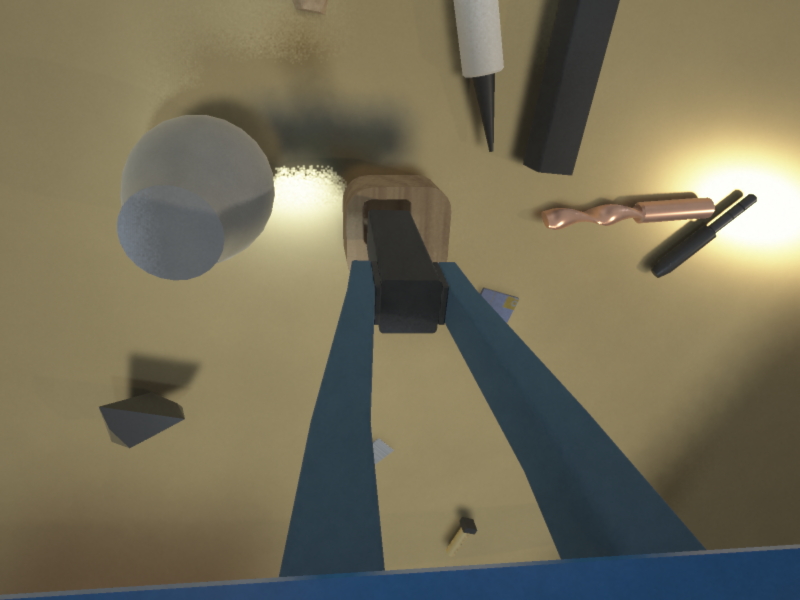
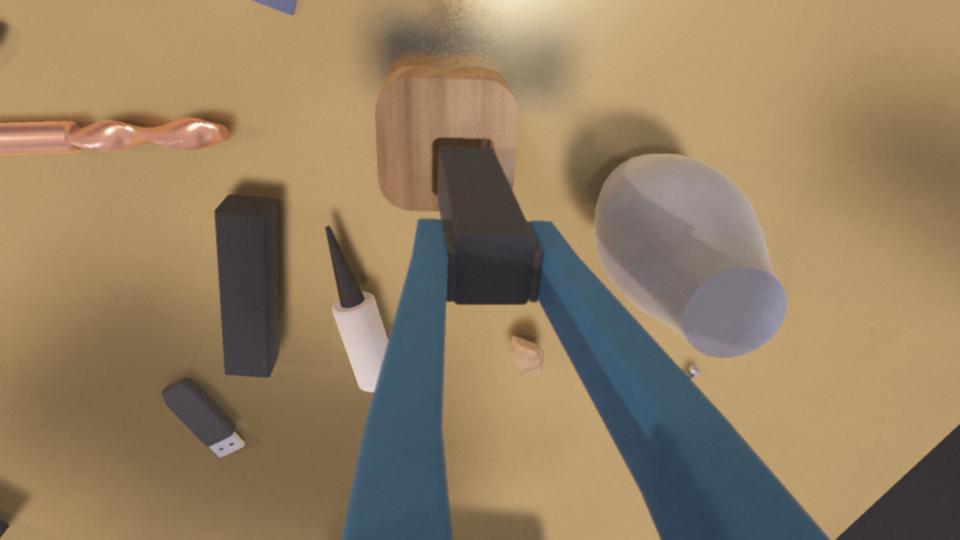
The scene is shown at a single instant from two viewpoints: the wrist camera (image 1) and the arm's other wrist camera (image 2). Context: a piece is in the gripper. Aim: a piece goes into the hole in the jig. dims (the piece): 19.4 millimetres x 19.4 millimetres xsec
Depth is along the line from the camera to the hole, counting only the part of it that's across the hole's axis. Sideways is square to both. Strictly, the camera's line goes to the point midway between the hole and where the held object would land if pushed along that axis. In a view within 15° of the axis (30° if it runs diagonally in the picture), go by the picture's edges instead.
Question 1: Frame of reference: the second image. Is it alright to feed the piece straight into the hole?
No. Tilt the piece's rear end 4 deg to the left, pivoting on its tip. Then push it straight in.
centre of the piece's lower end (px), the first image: (388, 230)
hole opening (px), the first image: (387, 223)
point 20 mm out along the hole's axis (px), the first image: (394, 237)
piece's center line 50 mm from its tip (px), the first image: (401, 275)
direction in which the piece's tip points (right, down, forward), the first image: [-0.11, -0.45, 0.88]
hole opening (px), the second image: (463, 168)
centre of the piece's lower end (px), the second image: (465, 173)
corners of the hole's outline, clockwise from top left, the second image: (432, 137), (494, 139), (492, 197), (432, 196)
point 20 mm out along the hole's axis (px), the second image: (464, 187)
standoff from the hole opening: 9 mm
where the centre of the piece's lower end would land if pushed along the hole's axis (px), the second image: (464, 166)
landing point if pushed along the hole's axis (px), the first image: (385, 224)
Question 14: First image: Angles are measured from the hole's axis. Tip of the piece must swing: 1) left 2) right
1
